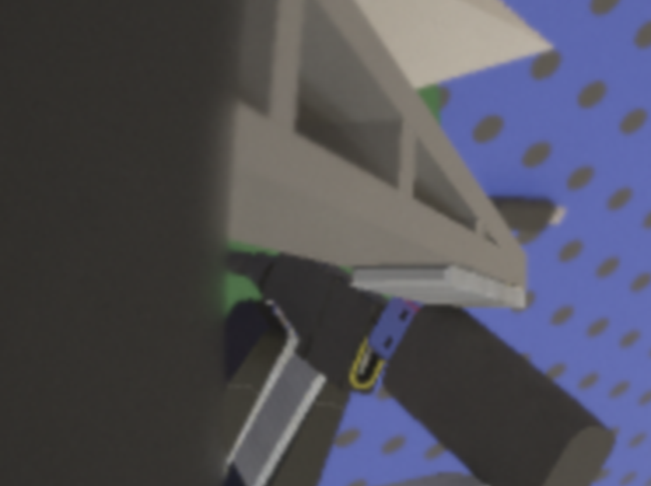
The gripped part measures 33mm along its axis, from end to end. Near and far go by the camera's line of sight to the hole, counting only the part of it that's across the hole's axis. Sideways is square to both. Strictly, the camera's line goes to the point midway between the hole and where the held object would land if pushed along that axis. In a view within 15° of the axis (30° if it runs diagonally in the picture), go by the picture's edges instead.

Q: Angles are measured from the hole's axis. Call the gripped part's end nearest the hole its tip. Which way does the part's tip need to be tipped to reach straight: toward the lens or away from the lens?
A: Away from the lens, by 4°.
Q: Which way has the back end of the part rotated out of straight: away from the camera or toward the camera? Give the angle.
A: Away from the camera, 4°
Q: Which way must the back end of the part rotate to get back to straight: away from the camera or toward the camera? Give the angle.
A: Toward the camera, 4°
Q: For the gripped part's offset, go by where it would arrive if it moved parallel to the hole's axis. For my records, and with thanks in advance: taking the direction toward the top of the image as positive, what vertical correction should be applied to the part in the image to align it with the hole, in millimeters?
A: -4.1 mm
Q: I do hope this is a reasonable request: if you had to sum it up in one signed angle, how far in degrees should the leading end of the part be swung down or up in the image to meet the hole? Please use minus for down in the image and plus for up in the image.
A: -5°
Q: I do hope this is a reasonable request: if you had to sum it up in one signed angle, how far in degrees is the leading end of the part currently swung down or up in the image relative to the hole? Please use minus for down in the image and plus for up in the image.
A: +5°
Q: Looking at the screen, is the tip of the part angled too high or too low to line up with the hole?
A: Too high
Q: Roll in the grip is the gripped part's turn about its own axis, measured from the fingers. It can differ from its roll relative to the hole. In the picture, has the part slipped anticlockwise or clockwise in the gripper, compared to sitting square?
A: clockwise
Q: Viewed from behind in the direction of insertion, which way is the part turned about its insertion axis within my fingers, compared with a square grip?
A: Clockwise
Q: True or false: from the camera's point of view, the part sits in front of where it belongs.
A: True
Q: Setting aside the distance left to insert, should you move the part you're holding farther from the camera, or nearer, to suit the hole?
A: Farther
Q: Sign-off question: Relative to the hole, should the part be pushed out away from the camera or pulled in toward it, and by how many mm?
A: Out away from the camera, 2.3 mm
